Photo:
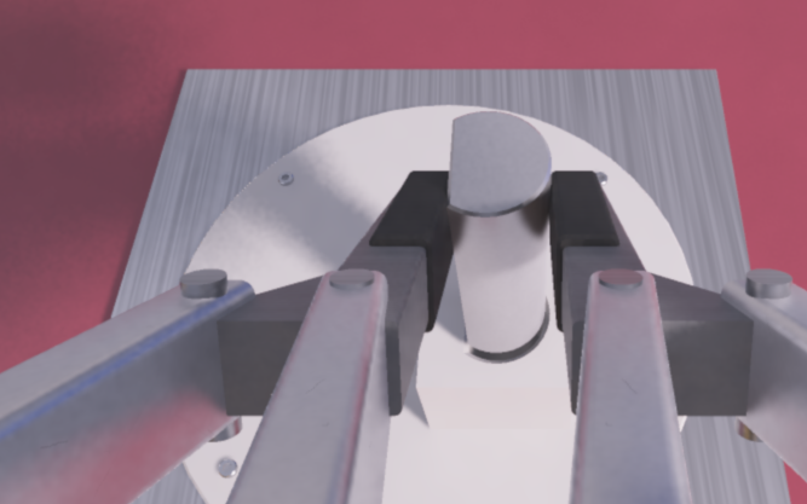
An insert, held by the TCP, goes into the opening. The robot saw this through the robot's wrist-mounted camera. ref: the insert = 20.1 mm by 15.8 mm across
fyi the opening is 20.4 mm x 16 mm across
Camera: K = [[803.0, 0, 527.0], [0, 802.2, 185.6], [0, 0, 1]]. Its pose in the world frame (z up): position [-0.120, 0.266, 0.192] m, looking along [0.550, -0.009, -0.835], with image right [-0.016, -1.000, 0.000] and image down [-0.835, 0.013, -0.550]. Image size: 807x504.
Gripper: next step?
It's lined up and straight, so guide it straight in.
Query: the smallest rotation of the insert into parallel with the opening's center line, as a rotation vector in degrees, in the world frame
[0, 0, 0]
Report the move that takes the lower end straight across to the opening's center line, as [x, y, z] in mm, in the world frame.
[-0.1, 0.0, 0.0]
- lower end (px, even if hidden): (497, 307)
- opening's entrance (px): (497, 313)
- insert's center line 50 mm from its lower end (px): (487, 174)
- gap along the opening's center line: 3 mm
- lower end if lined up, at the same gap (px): (497, 308)
